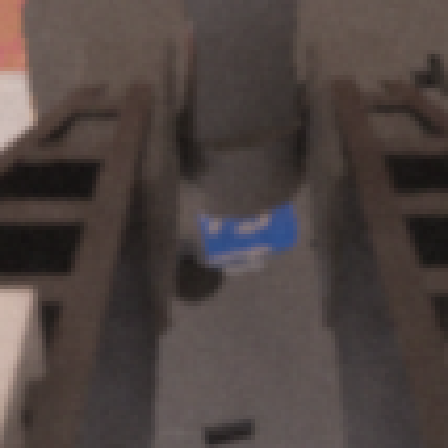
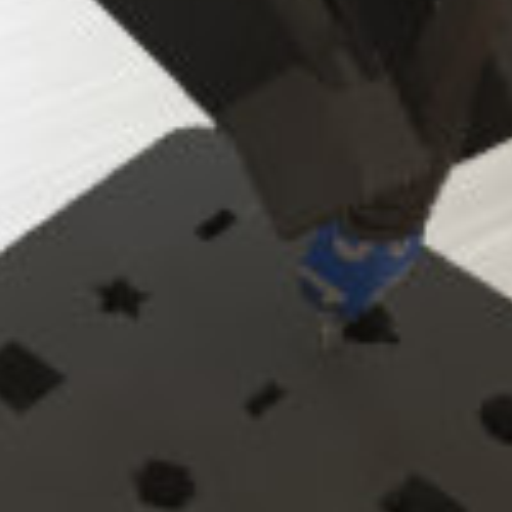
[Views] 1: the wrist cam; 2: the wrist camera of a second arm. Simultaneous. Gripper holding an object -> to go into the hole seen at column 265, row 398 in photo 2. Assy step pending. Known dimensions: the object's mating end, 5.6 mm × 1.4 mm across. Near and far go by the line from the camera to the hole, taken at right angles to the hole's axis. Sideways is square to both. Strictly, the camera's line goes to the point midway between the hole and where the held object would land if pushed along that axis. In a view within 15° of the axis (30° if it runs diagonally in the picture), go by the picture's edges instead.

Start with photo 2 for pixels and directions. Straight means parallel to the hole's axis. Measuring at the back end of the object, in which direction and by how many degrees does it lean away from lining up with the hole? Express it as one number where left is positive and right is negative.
-3°
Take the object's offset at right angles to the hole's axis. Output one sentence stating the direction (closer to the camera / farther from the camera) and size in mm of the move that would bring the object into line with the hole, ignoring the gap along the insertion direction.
Move it 11.1 mm closer to the camera.
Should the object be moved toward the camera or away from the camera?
toward the camera
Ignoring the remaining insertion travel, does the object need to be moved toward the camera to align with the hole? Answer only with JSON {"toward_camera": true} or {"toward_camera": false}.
{"toward_camera": true}
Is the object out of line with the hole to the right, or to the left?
right
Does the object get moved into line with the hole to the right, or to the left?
left
